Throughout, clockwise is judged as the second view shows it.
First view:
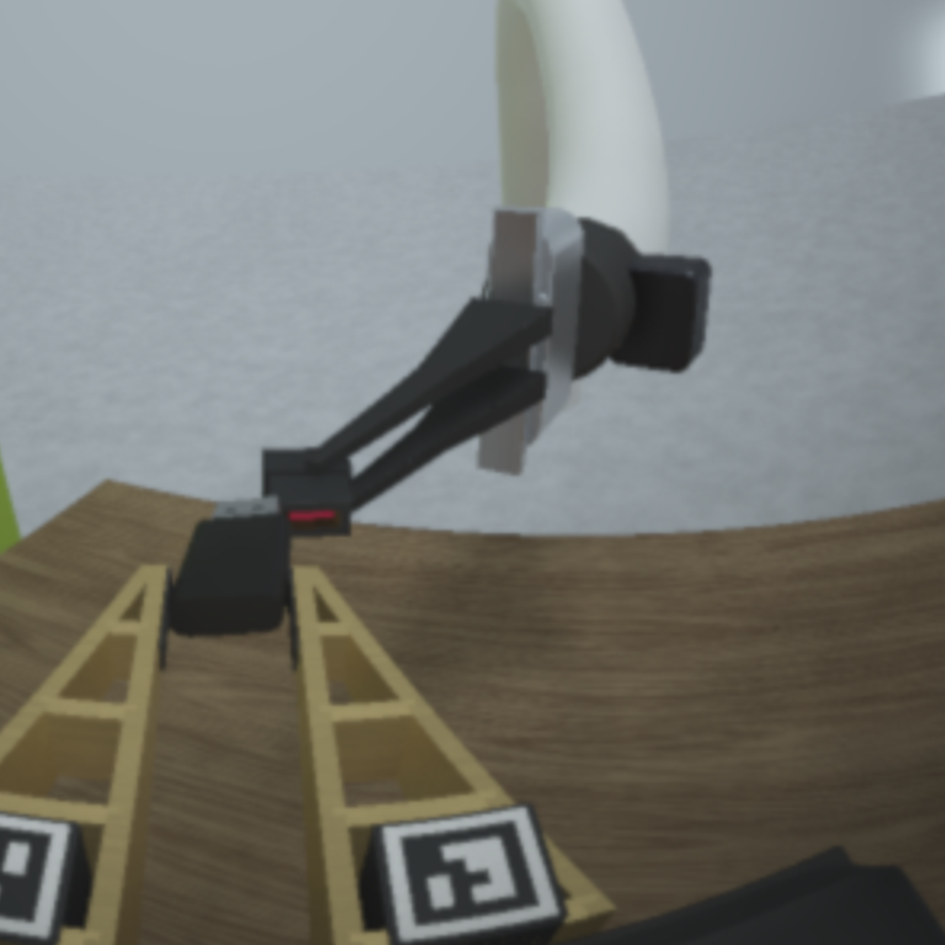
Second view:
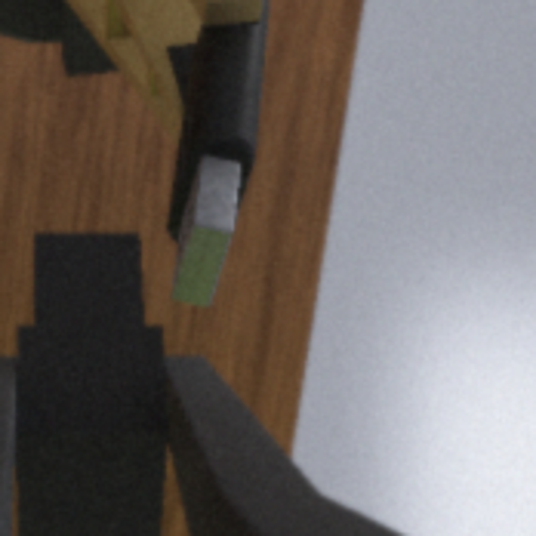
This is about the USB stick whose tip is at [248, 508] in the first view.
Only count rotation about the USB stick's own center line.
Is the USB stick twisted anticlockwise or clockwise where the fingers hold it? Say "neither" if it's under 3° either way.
Clockwise
